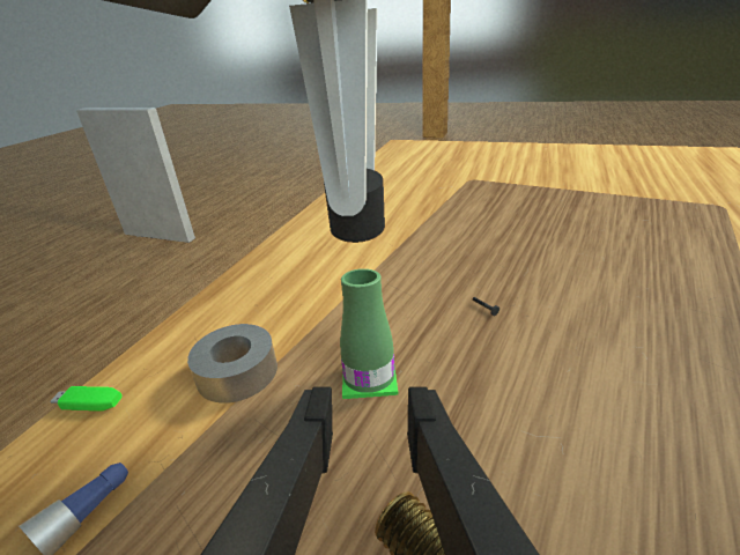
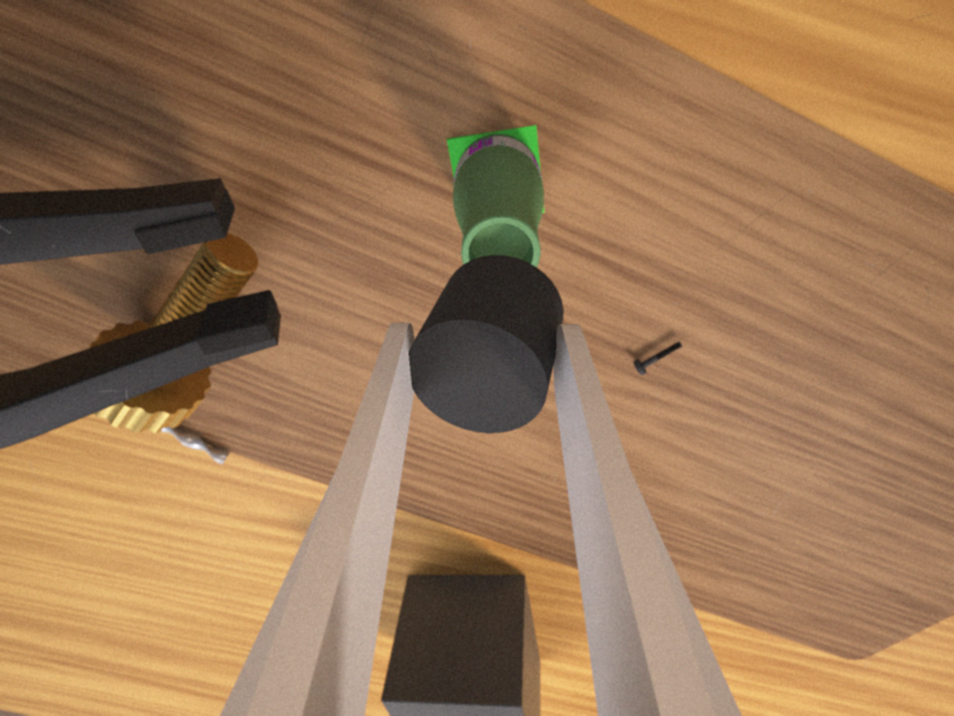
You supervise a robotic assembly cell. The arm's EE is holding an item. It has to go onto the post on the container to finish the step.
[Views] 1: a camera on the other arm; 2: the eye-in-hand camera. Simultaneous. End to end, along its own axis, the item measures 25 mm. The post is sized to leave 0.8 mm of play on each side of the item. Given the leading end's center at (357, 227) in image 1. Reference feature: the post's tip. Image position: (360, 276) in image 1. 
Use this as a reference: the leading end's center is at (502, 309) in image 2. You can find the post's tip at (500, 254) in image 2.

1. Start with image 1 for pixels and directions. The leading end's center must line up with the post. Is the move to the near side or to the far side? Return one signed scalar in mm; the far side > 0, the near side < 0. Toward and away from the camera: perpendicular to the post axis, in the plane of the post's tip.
0.2
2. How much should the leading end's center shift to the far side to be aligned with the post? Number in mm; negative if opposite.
0.2
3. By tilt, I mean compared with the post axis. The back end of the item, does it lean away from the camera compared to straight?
No
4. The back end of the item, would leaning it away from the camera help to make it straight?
Yes
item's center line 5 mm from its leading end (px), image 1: (356, 218)
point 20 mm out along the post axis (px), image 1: (357, 240)
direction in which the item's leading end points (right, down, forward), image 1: [0.05, 0.77, 0.64]
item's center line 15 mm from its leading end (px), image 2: (487, 350)
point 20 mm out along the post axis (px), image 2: (502, 291)
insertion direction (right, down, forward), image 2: [0.02, -0.58, 0.81]
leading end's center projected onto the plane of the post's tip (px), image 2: (500, 256)
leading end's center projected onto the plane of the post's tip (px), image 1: (361, 277)
